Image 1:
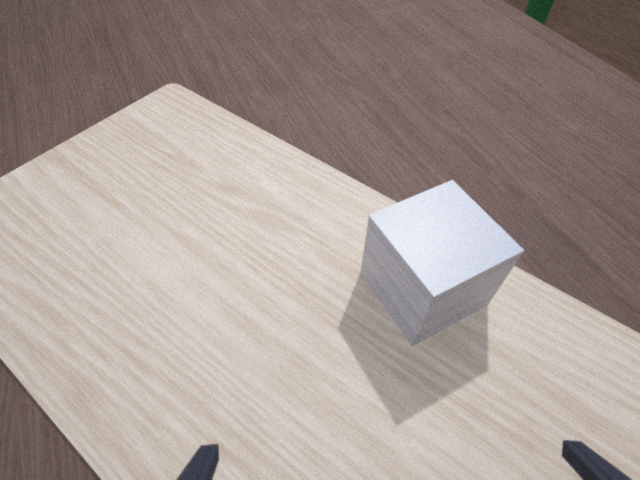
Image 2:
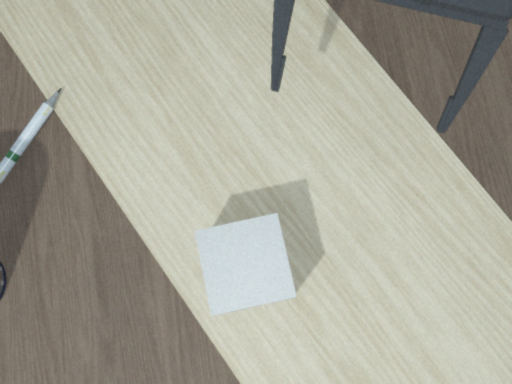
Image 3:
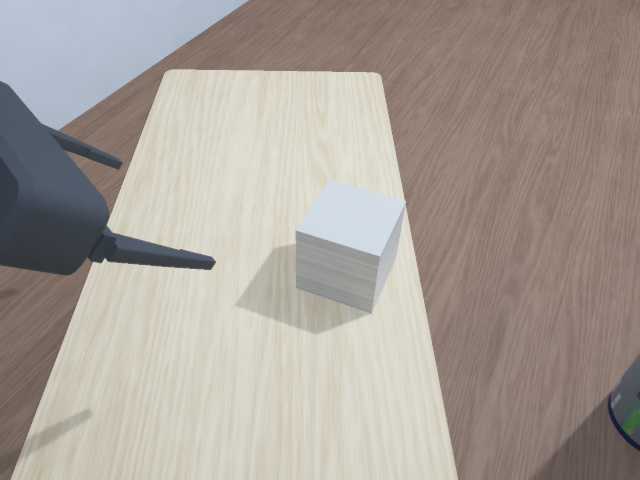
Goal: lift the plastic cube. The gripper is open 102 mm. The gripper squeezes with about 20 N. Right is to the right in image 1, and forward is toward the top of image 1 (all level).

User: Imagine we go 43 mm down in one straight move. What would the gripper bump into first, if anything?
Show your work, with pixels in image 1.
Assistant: Path of the gripper's tip: (390, 449) to (375, 473)
Height above the table: 90 mm to 47 mm
Nothing is in the way.
Answer: Nothing
